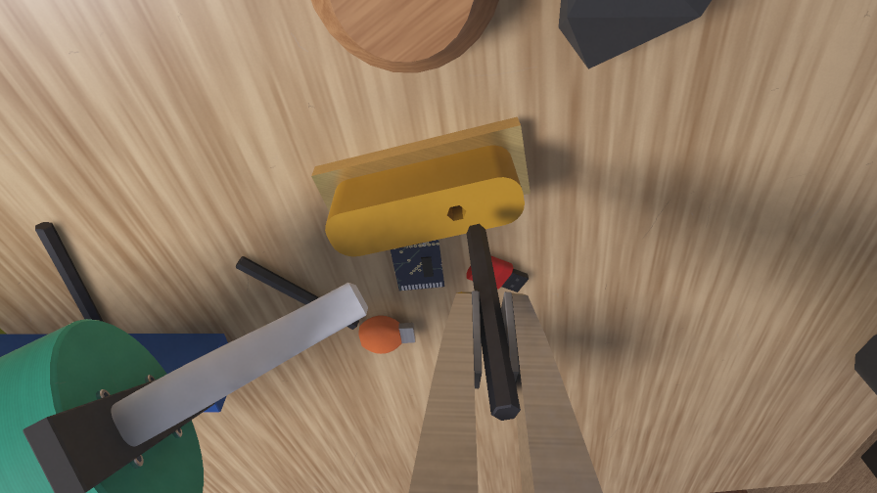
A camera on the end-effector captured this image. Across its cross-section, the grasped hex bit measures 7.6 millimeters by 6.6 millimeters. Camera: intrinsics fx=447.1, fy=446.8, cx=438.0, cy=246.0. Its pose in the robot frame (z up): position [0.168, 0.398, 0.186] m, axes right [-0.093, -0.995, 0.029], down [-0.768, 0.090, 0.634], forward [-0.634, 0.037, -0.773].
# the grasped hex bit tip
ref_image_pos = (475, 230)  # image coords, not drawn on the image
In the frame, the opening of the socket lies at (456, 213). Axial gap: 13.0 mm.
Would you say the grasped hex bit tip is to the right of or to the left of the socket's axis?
right
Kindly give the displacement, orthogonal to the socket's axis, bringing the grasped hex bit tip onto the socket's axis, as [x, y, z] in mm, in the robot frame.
[-0.2, 6.7, 0.0]
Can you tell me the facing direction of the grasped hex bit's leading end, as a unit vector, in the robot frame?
[0.00, 0.01, -1.00]
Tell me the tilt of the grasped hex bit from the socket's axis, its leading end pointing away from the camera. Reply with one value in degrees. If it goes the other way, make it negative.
0
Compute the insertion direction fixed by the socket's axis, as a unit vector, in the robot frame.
[0.00, 0.00, -1.00]
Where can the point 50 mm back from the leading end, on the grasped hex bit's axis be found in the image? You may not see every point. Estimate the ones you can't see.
(492, 331)
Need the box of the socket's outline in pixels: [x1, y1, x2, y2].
[447, 205, 466, 220]
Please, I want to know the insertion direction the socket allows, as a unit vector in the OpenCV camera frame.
[-0.03, -0.63, 0.77]
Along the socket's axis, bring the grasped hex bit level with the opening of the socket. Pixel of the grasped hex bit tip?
(472, 211)
